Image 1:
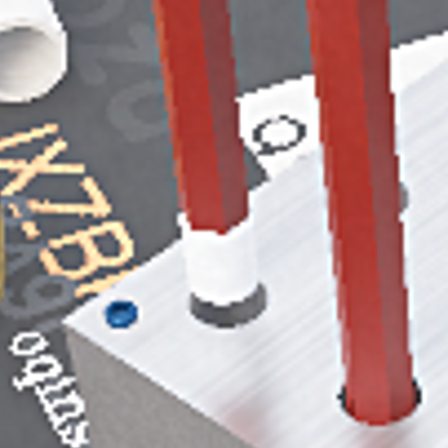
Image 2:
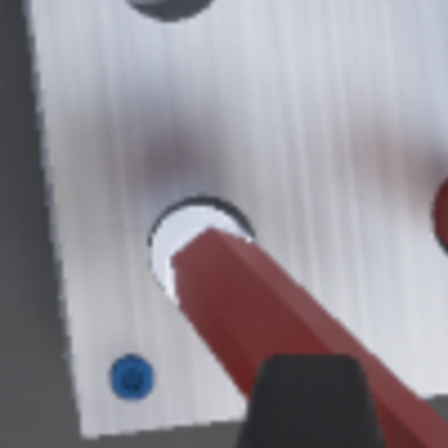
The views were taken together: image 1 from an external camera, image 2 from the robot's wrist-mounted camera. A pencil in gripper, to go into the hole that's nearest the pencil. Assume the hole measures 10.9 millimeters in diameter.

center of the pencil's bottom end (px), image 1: [224, 284]
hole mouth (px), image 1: [228, 300]
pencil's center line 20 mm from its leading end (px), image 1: [210, 171]
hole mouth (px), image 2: [202, 250]
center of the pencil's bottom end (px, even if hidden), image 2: [196, 251]
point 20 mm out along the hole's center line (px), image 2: [224, 285]
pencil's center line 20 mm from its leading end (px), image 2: [227, 287]
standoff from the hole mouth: 2 mm
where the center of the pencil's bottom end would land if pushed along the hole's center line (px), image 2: [194, 248]
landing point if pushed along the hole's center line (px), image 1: [225, 296]
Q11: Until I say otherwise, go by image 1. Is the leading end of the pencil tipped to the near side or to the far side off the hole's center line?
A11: far side
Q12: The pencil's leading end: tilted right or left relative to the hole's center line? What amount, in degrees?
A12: 1° left
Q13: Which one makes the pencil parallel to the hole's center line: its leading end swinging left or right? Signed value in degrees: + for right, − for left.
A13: 1
